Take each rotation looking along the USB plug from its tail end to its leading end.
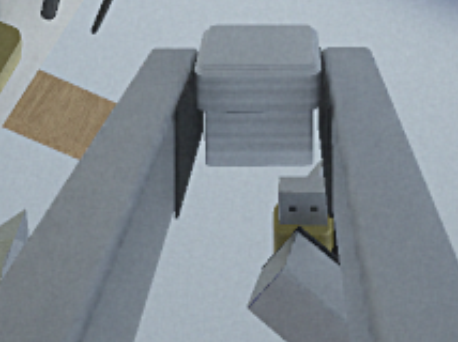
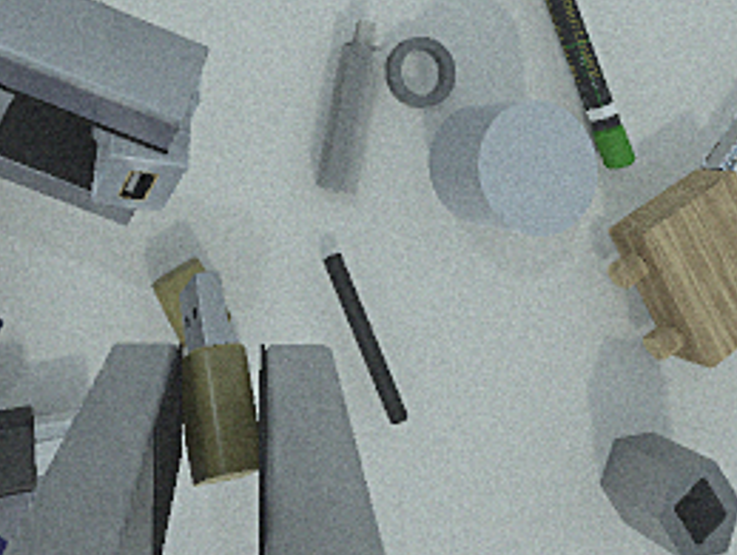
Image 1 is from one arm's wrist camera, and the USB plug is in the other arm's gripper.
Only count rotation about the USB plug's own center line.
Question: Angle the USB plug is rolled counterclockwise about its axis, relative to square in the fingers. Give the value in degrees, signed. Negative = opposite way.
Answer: -17
